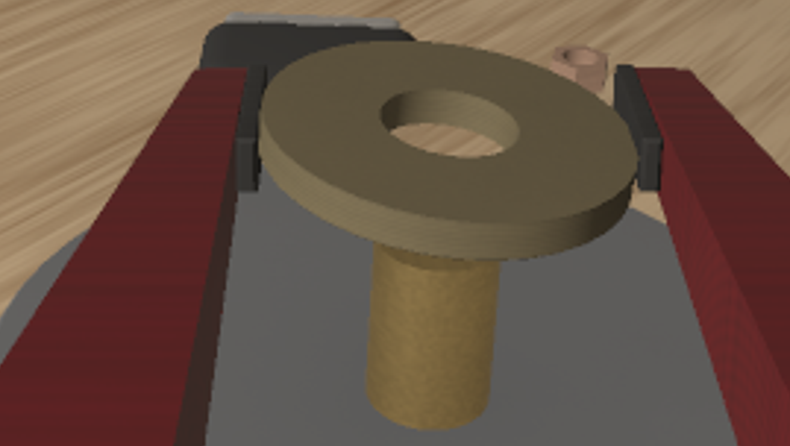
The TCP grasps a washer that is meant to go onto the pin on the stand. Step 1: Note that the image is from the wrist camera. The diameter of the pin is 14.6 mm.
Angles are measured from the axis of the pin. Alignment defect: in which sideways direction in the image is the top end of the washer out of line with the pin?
Right

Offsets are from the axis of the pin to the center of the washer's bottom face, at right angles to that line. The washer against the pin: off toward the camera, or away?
toward the camera

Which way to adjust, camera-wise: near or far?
Far.
